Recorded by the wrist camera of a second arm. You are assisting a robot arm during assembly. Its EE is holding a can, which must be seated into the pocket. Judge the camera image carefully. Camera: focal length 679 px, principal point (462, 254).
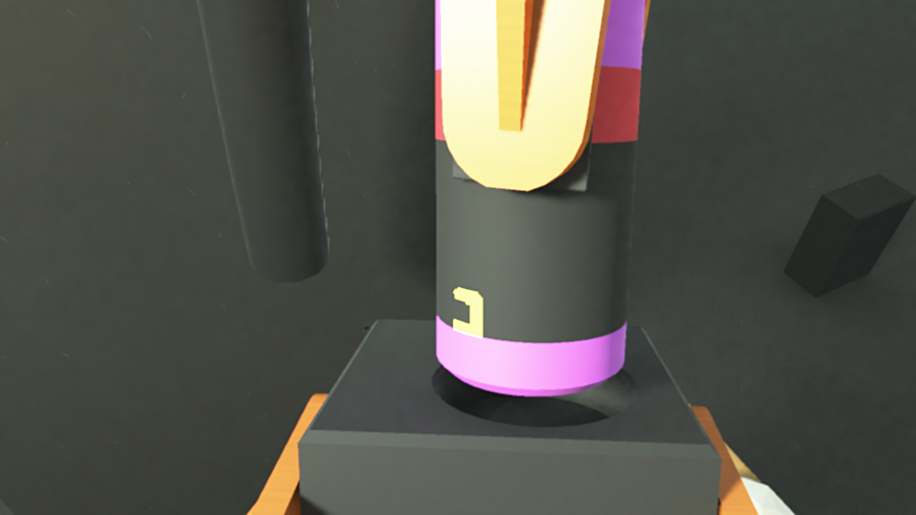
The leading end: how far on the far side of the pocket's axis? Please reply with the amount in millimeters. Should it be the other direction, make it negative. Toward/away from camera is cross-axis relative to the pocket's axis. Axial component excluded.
-9.4
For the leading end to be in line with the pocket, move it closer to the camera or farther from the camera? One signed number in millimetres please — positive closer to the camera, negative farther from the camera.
-9.4
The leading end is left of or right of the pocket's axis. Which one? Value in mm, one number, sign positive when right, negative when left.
-0.9
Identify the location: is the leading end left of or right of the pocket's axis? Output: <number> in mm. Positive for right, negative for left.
-0.9
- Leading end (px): (529, 362)
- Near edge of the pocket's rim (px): (532, 423)
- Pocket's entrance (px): (533, 380)
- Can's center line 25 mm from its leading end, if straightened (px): (532, 227)
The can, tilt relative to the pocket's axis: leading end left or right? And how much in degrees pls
0.0°
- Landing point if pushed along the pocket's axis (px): (528, 400)
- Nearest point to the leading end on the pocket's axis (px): (534, 345)
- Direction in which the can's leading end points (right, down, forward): [0.00, 0.98, 0.21]
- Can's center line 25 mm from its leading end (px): (532, 227)
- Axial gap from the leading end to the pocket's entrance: 7.3 mm
